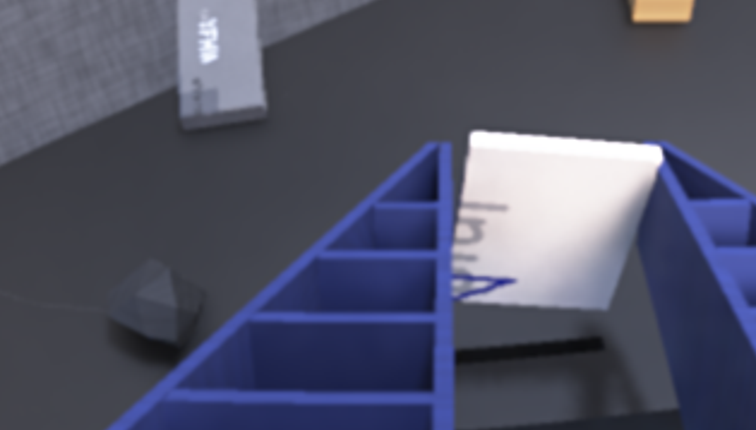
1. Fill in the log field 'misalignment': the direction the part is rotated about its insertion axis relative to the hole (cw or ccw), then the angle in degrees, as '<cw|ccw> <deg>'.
cw 5
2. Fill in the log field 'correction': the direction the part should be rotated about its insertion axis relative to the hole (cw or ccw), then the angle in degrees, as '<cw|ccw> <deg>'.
ccw 5
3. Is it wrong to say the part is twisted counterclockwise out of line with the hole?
Yes
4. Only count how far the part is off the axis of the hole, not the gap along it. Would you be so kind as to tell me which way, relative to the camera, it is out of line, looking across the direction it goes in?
Away from the camera
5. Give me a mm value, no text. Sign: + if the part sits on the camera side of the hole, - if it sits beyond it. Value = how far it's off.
-1
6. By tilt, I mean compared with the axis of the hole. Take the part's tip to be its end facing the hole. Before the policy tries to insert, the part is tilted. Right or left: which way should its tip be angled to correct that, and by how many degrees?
Right, 8 degrees
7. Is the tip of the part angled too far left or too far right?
Too far left
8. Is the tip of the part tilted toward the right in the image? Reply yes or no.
no
